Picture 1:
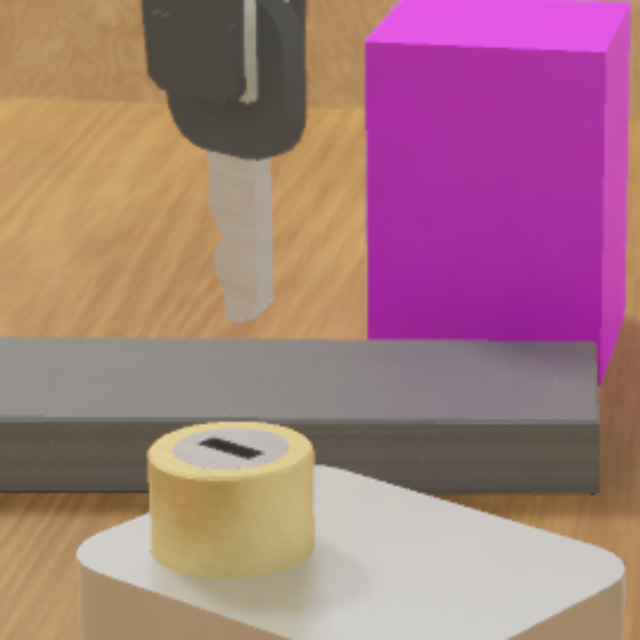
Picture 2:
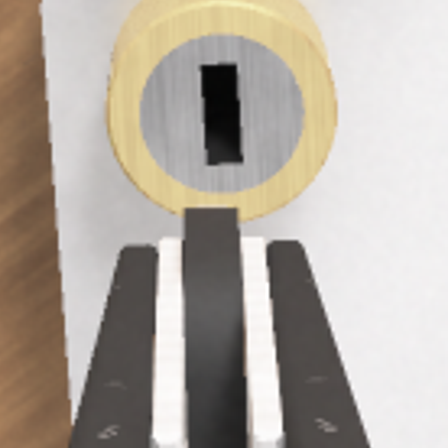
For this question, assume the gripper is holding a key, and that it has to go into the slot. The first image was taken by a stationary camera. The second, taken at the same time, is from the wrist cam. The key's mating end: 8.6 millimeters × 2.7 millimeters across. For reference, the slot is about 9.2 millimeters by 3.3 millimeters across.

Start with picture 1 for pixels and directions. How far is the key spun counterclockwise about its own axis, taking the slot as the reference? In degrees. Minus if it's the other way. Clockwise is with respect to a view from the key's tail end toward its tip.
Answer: -2

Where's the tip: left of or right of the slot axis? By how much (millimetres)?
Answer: 1.6 mm right

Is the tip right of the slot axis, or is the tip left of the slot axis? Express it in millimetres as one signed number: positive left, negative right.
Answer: -1.6

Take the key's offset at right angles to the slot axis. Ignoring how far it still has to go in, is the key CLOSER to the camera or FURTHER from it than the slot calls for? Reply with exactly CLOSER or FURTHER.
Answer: CLOSER

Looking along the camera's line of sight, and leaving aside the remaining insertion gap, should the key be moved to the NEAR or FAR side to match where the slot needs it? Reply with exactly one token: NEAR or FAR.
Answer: FAR
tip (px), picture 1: (240, 318)
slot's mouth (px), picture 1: (230, 448)
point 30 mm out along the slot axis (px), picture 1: (224, 218)
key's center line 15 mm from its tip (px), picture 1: (237, 200)
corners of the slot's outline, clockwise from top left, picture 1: (195, 444), (213, 437), (266, 453), (248, 460)
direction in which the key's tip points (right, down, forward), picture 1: [-0.03, 0.95, 0.31]
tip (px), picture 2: (210, 221)
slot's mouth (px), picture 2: (221, 114)
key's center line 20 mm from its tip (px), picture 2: (213, 314)
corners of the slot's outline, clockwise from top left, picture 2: (200, 65), (237, 62), (243, 163), (206, 165)
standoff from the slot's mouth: 18.2 mm
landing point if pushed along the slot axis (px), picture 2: (208, 154)
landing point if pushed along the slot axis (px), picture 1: (244, 457)
